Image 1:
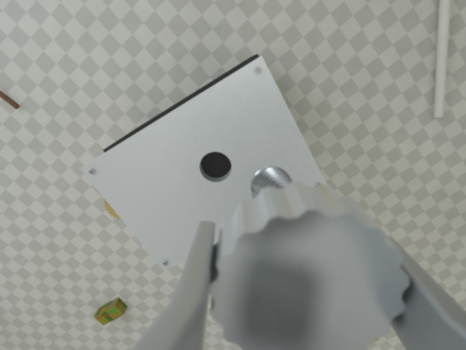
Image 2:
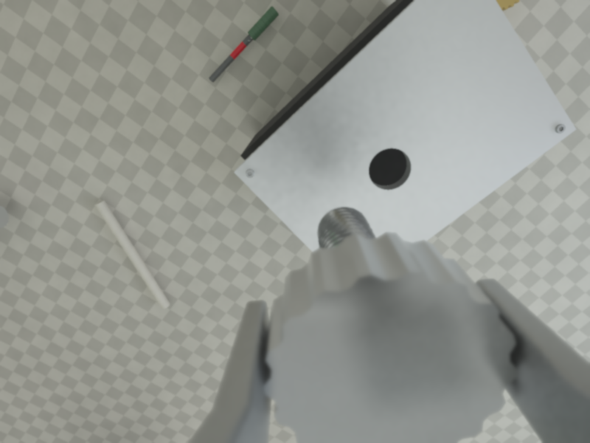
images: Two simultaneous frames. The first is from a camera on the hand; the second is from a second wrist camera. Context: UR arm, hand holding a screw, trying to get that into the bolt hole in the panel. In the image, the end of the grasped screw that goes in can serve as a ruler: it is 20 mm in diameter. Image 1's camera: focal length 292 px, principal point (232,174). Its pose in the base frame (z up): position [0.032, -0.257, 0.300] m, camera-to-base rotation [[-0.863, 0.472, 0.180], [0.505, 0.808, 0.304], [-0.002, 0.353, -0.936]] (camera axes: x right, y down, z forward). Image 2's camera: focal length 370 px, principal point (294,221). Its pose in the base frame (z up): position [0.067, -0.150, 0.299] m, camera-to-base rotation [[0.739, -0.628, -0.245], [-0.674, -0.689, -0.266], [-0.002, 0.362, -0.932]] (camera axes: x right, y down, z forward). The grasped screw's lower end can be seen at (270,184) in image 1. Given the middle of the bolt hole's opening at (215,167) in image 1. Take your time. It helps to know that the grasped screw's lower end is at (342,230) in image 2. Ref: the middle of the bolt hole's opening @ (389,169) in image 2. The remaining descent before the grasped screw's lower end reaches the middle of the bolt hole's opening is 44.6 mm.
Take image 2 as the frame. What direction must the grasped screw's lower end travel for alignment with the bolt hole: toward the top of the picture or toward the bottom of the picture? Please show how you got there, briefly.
Leading end at (342,230), bolt hole at (389,169)
Gap along the axis ≈ 44.6 mm
Pushed straight in, it lands at (332,195)
Its miss has a component of 25.8 px toward the bottom of the picture
Scale that way ≈ 2.01 px/mm
Offset = 25.8 / 2.01 = 12.8 mm
Answer: up

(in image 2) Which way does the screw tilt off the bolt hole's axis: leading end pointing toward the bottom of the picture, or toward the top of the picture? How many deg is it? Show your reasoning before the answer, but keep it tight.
Leading end at (342,230)
50 mm back along its center line: (366,308)
If it were straight, that would be at (366,306)
The difference has a component of 1.6 px toward the bottom of the picture
At about 3.39 px/mm, that's 1.6 / 3.39 = 0.5 mm
Its tail end leans asin(0.5 / 50) = 1° that way, so its leading end points toward the top of the picture
Answer: 1° up

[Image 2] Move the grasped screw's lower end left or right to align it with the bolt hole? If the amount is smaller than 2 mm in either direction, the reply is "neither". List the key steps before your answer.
Leading end at (342,230), bolt hole at (389,169)
Gap along the axis ≈ 44.6 mm
Pushed straight in, it lands at (332,195)
Its miss has a component of 56.2 px left
Scale that way ≈ 2.07 px/mm
Offset = 56.2 / 2.07 = 27.1 mm
Answer: right
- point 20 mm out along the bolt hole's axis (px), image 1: (213,178)
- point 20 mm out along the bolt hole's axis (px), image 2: (401,180)
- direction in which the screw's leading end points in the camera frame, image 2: [0.00, -0.37, 0.93]
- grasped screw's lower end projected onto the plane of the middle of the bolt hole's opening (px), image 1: (262,156)

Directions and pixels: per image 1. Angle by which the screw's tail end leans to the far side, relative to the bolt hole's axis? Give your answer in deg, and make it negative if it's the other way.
-1
